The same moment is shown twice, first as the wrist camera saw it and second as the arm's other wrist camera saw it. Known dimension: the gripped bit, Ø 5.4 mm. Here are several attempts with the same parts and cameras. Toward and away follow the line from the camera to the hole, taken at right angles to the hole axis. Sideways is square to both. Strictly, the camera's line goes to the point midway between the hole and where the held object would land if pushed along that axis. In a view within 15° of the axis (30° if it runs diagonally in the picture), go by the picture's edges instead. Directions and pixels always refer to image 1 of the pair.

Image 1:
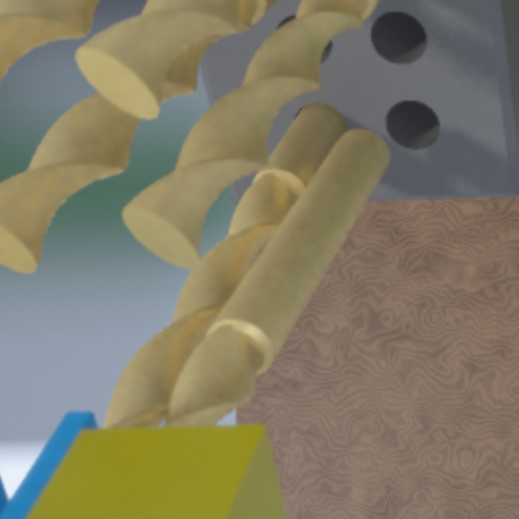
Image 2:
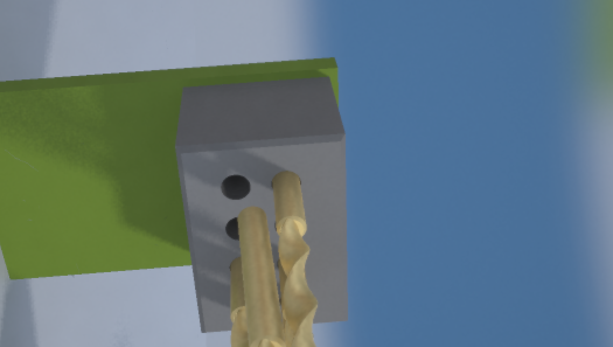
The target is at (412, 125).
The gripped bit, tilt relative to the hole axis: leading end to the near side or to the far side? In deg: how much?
1° to the near side
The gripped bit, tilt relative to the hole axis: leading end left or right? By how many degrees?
2° right

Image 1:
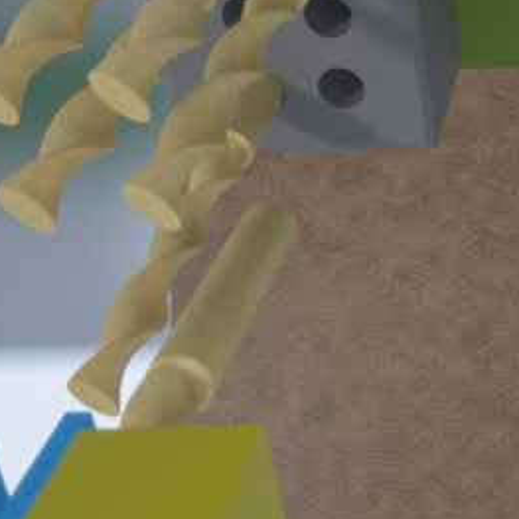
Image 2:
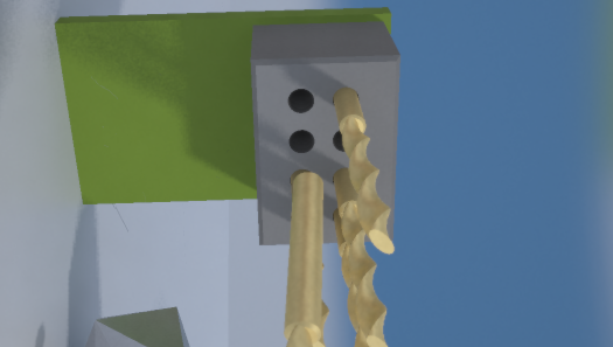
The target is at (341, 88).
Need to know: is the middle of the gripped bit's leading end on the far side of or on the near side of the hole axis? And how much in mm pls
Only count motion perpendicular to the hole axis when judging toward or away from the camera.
1.9 mm to the near side
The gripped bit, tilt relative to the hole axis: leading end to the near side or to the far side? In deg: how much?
12° to the far side

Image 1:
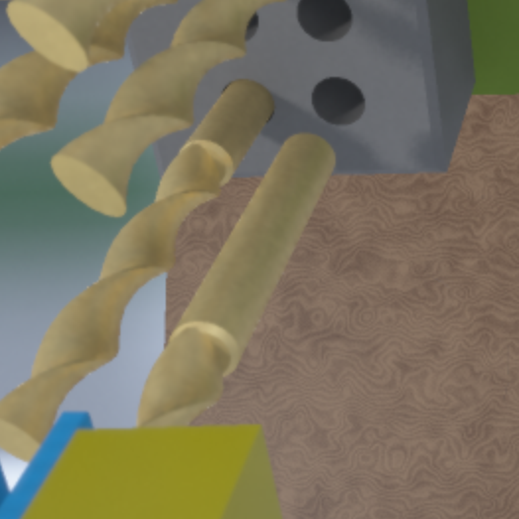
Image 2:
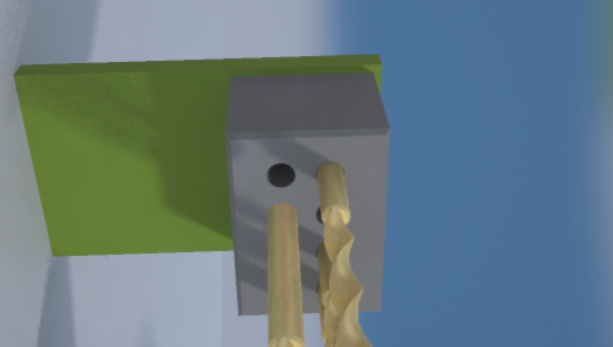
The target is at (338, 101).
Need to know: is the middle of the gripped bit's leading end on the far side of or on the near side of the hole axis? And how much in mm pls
0.0 mm
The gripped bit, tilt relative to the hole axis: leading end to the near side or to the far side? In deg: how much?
0°
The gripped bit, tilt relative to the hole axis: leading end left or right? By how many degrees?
0°

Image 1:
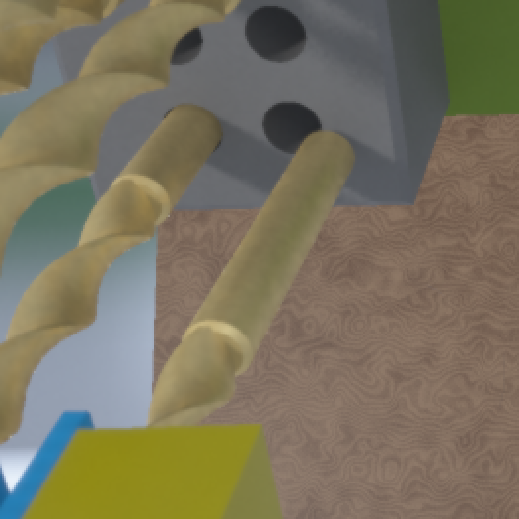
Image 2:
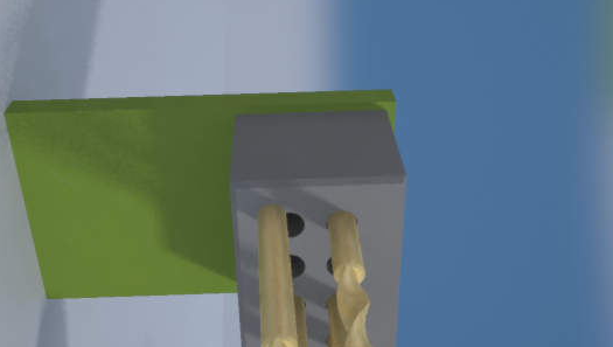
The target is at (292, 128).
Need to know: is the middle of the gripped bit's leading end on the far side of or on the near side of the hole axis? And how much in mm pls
0.5 mm to the far side
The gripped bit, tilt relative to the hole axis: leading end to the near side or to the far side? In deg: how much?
1° to the near side
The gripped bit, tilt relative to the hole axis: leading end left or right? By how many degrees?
1° right

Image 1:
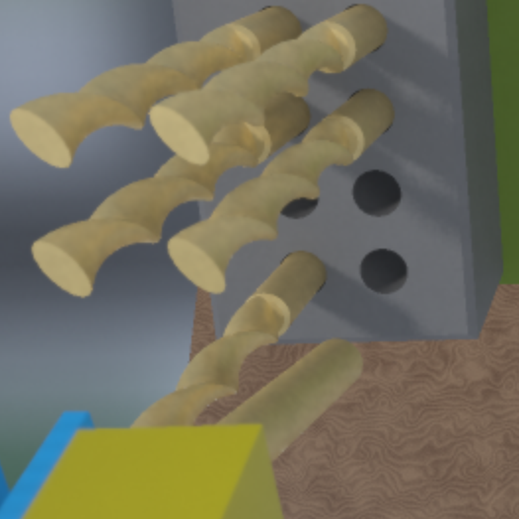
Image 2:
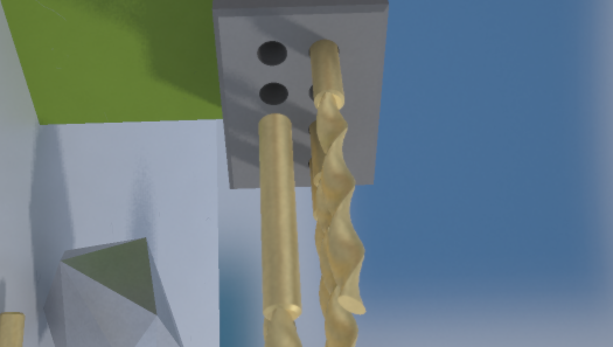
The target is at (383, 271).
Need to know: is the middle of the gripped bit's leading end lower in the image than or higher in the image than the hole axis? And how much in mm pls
2.5 mm lower
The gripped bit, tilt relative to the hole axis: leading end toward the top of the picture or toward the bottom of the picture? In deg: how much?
9° down
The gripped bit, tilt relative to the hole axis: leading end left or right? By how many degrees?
1° right
